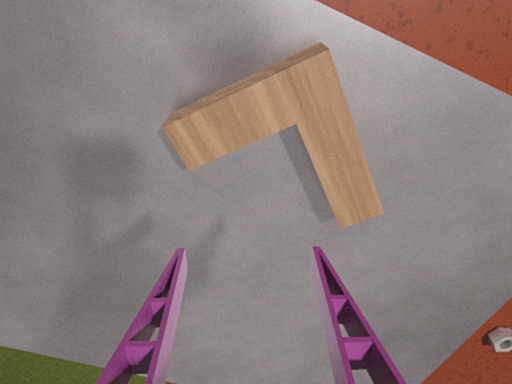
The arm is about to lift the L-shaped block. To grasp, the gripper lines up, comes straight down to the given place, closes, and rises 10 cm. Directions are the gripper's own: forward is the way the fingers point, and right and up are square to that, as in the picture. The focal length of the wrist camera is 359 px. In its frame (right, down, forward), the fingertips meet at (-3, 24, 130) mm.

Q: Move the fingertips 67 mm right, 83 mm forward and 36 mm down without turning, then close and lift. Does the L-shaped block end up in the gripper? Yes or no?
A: No

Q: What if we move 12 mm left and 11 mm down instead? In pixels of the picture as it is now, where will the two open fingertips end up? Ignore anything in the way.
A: (156, 282) and (276, 280)

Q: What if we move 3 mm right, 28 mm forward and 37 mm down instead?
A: (209, 279) and (303, 278)

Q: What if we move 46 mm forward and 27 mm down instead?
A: (204, 241) and (292, 240)

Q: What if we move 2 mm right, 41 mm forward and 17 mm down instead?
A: (205, 230) and (299, 229)
